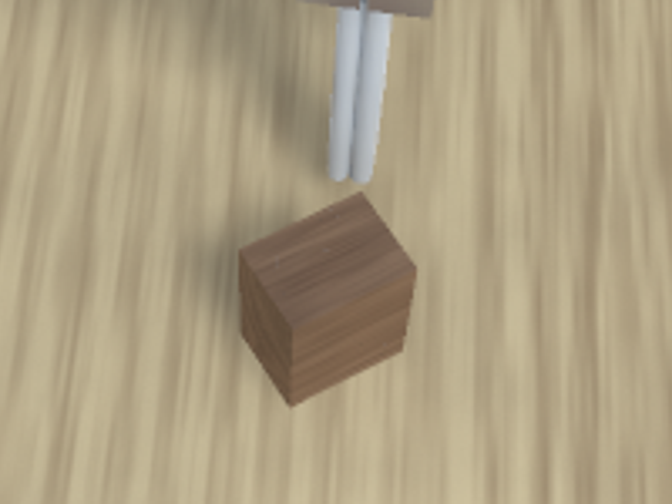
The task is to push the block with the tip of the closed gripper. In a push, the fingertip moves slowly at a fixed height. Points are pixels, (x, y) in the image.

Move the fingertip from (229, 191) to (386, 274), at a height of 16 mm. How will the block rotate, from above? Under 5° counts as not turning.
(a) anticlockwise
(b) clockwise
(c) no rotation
b
